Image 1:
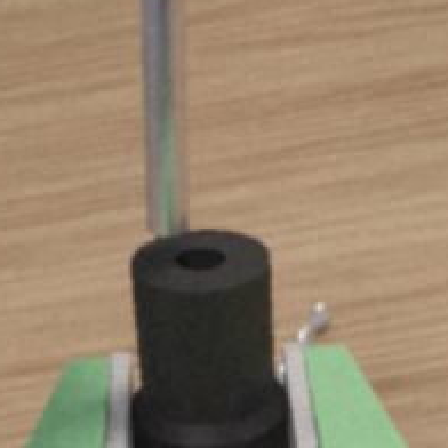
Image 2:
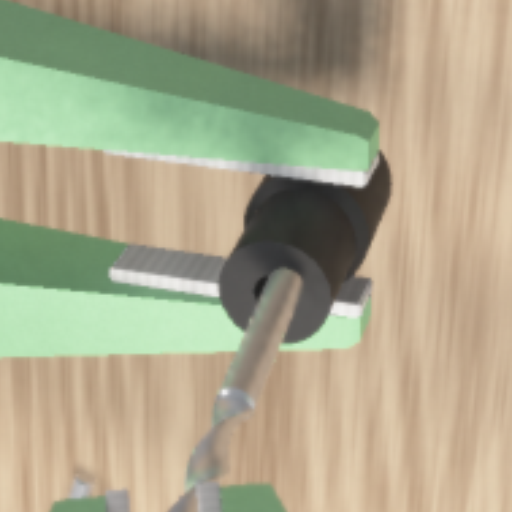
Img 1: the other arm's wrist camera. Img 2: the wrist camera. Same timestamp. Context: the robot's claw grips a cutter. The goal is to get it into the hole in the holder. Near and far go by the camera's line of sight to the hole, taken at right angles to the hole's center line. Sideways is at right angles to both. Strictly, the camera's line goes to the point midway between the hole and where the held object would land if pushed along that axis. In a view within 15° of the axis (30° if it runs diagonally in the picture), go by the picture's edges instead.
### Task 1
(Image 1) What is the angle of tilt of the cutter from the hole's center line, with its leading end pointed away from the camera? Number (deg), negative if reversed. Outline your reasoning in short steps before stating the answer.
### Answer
If it were straight, the cutter would be seen about 65° from end-on
It's seen about 66° from end-on
Its rear end leans 66 - 65 = 1° farther from the camera, so its leading end points closer to the camera
Answer: -1

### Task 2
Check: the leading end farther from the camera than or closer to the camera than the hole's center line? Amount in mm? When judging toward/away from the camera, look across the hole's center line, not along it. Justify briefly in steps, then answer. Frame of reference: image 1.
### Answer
Image 1: leading end at (168,231), hole at (200,258)
Image 2: leading end at (286,282), hole at (274,294)
Let g be the gap along the axis, d the offset away from image 1's camera, and s the offset to the right in image 1
s ≈ -3.3 mm
In image 1 it looks 3.2 mm out along the axis: 0.9 g + 0.44 d + 0.01 s = 3.2
In image 2 it looks 0.7 mm across the axis (right is positive): 0.91 d + 0.41 s = 0.7
Solving: g = 2.5 mm, d = 2.3 mm
Answer: farther, 2.3 mm

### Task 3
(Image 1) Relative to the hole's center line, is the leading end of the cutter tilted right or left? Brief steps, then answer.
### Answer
Leading end at (168,231)
20 mm back along its center line: (164,55)
If it were straight, that would be at (155,56)
The difference has a component of 9.6 px right
At about 9.71 px/mm, that's 9.6 / 9.71 = 1.0 mm
Its rear end leans asin(1.0 / 20) = 3° that way, so its leading end points left
Answer: left
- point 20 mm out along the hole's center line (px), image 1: (189,85)
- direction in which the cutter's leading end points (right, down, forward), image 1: [-0.03, 0.89, 0.45]
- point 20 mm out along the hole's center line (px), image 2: (235,370)
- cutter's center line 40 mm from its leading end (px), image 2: (208,467)
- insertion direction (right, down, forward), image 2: [0.24, -0.51, 0.83]
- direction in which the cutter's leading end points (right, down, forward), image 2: [0.22, -0.56, 0.80]
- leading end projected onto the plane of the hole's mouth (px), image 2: (290,273)
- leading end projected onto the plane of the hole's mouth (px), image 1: (169,252)

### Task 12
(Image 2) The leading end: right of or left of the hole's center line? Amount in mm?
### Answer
right, 0.7 mm
